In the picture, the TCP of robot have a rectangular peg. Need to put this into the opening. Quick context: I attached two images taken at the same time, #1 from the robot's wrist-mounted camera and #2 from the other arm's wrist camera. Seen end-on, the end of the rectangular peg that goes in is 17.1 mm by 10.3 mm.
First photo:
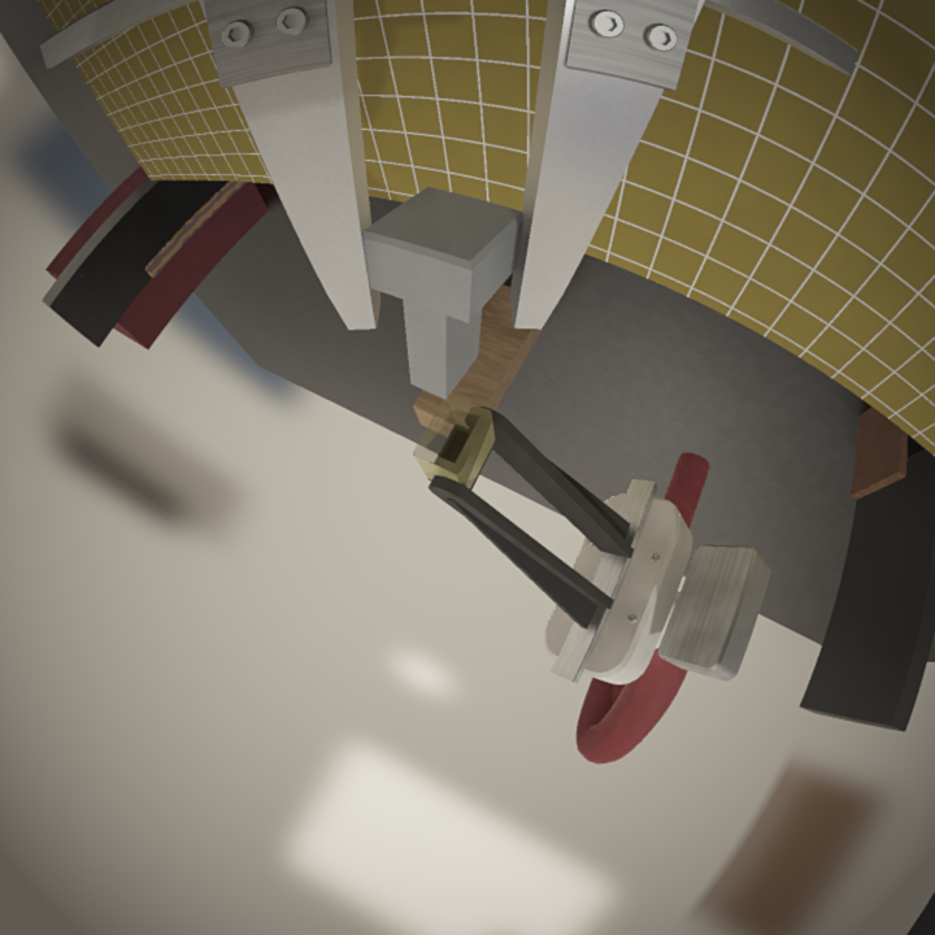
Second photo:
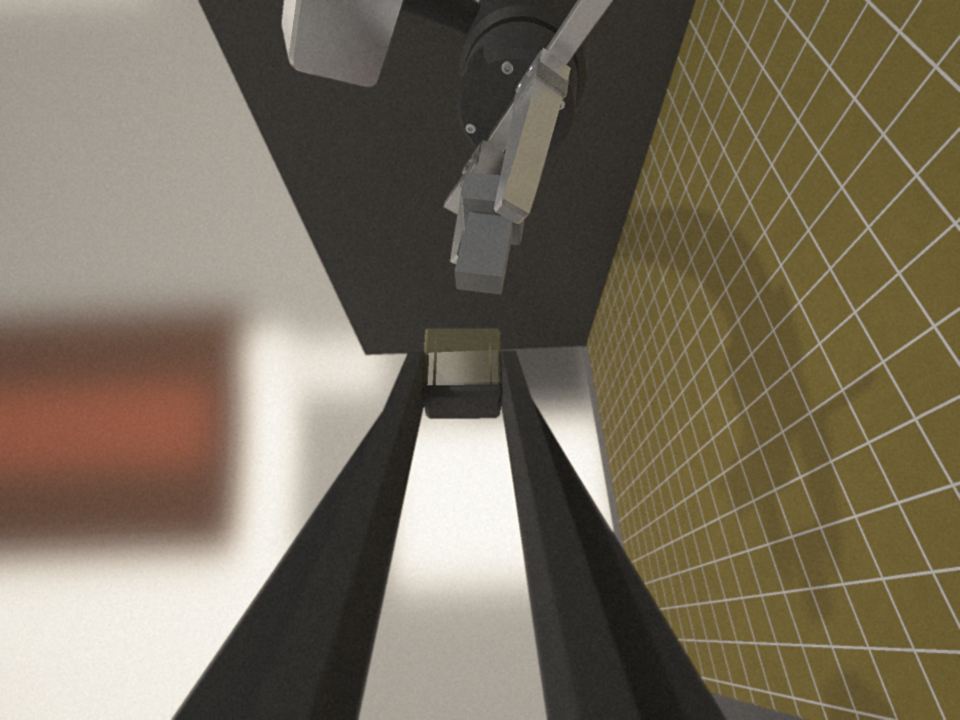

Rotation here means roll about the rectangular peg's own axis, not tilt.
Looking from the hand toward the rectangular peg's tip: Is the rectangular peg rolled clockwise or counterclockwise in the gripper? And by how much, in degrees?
30 degrees clockwise
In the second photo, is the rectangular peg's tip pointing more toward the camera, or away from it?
Toward
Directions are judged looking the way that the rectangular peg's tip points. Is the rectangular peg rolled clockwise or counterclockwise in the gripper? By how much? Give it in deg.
30 degrees clockwise
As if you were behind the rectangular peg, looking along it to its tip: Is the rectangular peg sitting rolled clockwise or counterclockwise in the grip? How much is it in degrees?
30 degrees clockwise
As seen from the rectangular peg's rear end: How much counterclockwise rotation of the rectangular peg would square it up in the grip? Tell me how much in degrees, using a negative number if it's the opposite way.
30
